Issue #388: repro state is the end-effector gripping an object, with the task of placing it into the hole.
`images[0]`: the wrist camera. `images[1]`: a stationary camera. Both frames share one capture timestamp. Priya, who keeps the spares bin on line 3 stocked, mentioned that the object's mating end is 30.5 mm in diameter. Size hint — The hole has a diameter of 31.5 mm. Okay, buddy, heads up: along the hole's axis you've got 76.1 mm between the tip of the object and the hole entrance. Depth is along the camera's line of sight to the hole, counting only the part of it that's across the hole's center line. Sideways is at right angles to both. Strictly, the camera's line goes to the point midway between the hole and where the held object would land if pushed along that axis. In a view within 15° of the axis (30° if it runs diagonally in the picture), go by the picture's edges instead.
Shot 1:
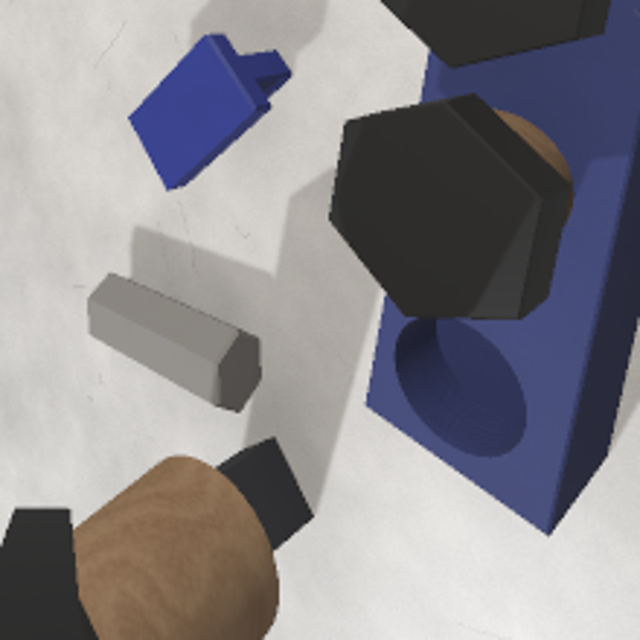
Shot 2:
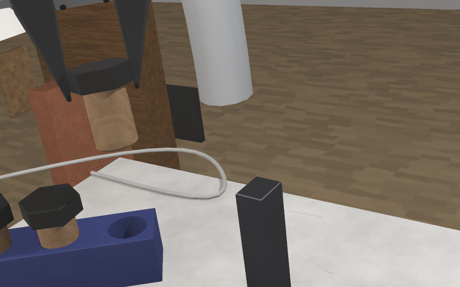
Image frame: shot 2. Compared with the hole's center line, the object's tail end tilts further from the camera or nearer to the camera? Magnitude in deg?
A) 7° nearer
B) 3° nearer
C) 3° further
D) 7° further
D
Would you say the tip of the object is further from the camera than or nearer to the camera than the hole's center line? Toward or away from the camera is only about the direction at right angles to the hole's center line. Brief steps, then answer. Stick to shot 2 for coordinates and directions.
Shot 2: tip at (118, 145), hole at (127, 227)
Shot 1: tip at (212, 540), hole at (456, 384)
Let g be the gap along the axis, d the offset away from shot 2's camera, and s the offset to the right in shot 2
s ≈ 6.4 mm
In shot 2 it looks 58.7 mm out along the axis: 0.85 g + 0.52 d = 58.7
In shot 1 it looks 54.7 mm out along the axis: 0.59 g - 0.49 d + 0.64 s = 54.7
Solving: g = 76.1 mm, d = -11.6 mm
Answer: Nearer
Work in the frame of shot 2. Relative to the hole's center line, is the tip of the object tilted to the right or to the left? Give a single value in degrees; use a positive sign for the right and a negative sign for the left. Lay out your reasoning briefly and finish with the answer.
Tip at (118, 145)
50 mm back along its center line: (100, 78)
If it were straight, that would be at (103, 79)
The difference has a component of 2.3 px to the left
At about 1.48 px/mm, that's 2.3 / 1.48 = 1.6 mm
Its tail end leans asin(1.6 / 50) = 2° that way, so its tip points to the right
Answer: 2
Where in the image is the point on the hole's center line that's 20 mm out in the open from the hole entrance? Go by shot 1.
(416, 417)
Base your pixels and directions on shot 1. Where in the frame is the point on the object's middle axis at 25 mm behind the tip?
(127, 623)
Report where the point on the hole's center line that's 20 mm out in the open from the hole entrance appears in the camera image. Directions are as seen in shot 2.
(122, 205)
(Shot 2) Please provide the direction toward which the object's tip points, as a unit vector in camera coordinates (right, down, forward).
[0.18, 0.93, 0.32]
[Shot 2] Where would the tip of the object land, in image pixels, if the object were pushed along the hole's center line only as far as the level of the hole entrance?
(137, 232)
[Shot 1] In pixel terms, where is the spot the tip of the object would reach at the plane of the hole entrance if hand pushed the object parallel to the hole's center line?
(409, 387)
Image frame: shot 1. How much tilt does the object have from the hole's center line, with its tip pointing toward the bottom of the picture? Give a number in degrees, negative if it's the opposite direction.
-5
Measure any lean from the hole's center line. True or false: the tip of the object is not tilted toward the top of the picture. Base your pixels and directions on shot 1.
False
